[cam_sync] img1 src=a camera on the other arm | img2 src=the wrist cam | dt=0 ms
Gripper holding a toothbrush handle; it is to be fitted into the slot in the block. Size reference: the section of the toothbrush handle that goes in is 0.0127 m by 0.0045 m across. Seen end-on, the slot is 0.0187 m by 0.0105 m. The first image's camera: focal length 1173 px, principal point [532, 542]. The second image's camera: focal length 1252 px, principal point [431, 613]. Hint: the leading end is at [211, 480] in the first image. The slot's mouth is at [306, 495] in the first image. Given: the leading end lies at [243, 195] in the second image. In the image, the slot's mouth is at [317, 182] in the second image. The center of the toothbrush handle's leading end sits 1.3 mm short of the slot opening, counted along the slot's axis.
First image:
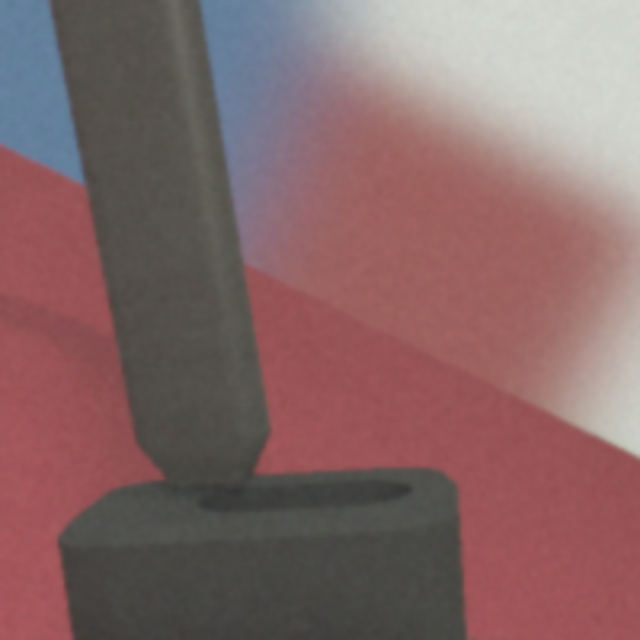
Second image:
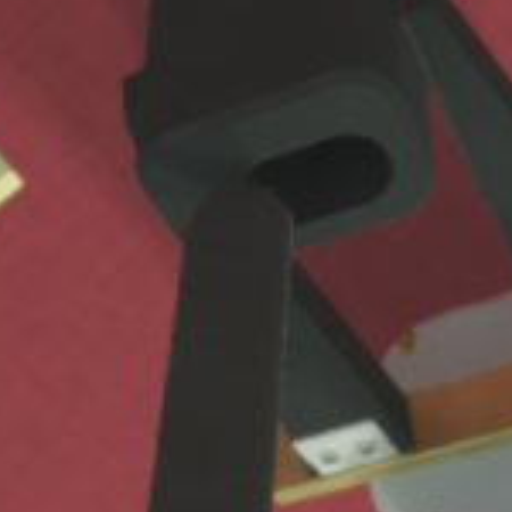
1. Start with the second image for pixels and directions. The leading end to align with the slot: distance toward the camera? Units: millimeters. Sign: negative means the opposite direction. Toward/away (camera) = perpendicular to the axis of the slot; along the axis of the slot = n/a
1.4
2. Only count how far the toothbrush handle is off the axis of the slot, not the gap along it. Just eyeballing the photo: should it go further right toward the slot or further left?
It should go further right.
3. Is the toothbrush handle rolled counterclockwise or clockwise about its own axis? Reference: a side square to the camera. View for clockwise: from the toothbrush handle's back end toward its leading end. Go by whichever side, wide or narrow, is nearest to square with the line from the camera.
counterclockwise
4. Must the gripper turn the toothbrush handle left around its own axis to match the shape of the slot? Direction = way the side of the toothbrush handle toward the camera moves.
yes
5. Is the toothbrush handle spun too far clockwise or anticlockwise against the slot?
clockwise
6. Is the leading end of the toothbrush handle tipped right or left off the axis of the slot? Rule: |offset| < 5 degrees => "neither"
neither
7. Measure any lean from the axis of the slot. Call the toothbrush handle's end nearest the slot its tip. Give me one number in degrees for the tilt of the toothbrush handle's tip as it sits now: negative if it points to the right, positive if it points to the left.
-3°
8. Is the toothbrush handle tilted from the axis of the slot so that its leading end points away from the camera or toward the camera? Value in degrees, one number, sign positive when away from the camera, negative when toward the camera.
-2
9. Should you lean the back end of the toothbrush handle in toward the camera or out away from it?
toward
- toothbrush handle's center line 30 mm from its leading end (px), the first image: [147, 128]
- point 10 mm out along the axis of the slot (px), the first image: [295, 381]
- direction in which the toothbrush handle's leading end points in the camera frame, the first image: [0.10, 0.96, 0.26]
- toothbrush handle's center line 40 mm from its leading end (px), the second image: [214, 467]
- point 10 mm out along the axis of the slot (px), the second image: [318, 240]
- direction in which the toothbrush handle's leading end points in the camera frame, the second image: [0.00, -0.87, 0.50]
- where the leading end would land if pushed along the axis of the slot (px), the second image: [243, 188]
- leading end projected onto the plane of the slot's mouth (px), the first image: [213, 494]
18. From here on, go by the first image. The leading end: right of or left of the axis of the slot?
left
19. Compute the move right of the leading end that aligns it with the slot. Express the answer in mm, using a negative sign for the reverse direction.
8.0
